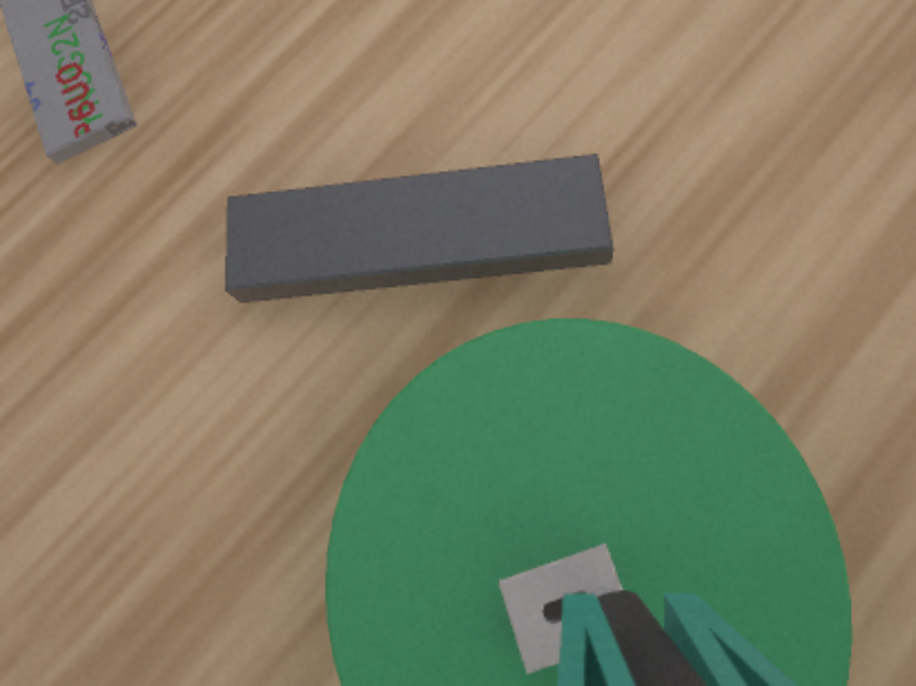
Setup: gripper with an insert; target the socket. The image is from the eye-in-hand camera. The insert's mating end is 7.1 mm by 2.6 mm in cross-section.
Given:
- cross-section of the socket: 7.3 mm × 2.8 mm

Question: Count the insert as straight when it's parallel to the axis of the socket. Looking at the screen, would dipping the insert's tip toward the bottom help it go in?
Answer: Yes

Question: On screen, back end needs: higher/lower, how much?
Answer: Higher, 9°

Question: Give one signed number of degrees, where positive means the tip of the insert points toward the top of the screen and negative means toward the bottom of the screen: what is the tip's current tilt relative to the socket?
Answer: 9

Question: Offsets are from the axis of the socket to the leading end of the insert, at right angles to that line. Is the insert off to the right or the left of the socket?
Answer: It's off to the right.

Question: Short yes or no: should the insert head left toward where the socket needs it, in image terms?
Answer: Yes

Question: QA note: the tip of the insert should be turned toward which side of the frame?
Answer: Right

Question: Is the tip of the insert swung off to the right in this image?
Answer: No.

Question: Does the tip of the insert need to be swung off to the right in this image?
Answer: Yes.

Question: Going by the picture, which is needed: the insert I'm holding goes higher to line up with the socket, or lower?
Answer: lower
